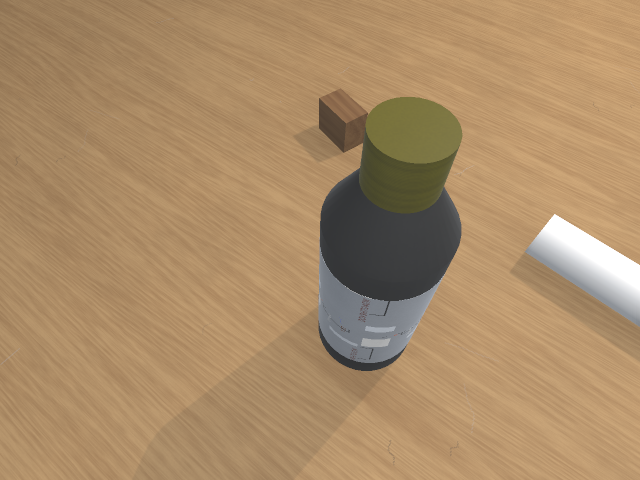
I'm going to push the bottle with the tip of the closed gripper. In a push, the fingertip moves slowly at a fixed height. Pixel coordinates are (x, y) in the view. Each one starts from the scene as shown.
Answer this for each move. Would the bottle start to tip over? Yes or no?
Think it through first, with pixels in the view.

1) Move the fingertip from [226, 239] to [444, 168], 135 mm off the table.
Center of mass: [376, 273]
The push is 135 mm up, and the edge of the base is 27 mm past the center of mass.
Tipping takes table friction over about 0.2, and most tables have more.
Answer: Yes

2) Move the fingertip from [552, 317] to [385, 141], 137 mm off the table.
Center of mass: [376, 273]
The push is 137 mm up, and the edge of the base is 27 mm past the center of mass.
Tipping takes table friction over about 0.2, and most tables have more.
Answer: Yes
